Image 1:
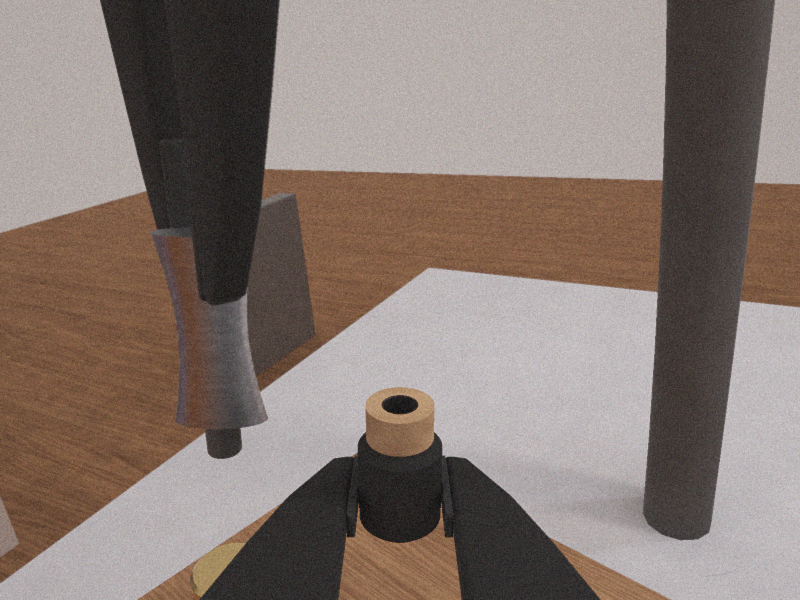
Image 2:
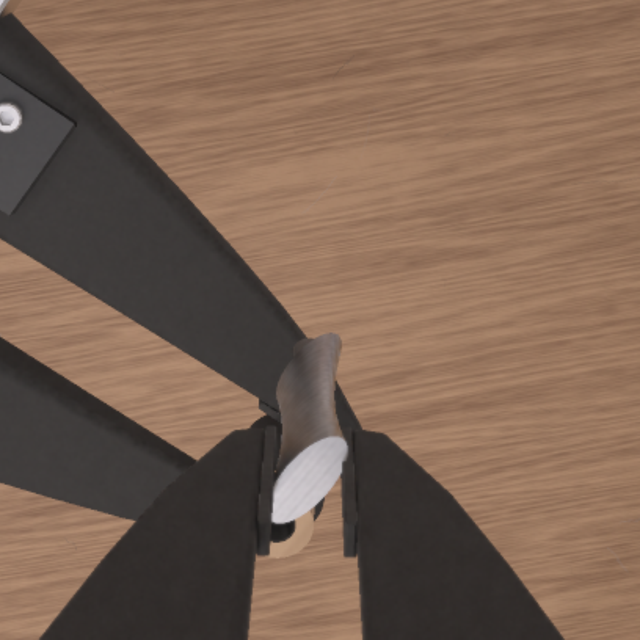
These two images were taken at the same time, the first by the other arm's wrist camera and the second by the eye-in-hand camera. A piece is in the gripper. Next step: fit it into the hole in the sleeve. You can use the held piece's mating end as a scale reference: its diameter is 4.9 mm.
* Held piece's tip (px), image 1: (225, 449)
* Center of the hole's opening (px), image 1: (400, 404)
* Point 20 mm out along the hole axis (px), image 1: (400, 290)
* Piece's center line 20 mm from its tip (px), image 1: (211, 321)
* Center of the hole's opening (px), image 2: (275, 524)
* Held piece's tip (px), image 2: (309, 353)
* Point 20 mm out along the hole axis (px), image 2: (265, 614)
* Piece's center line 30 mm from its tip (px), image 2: (307, 468)
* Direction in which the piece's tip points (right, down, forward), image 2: [0.01, -0.26, 0.97]
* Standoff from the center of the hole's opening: 0 mm
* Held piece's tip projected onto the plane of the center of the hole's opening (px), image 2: (309, 352)
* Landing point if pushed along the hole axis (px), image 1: (225, 451)
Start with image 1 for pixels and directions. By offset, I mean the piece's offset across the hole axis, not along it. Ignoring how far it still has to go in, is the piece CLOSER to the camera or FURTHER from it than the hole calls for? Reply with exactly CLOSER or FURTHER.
CLOSER
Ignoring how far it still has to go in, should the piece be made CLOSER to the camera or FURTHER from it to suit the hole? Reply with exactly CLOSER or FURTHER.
FURTHER
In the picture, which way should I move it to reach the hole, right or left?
right
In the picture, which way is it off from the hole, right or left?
left
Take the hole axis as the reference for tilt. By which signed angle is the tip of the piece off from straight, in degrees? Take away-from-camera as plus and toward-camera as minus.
-2°
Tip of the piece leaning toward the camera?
Yes
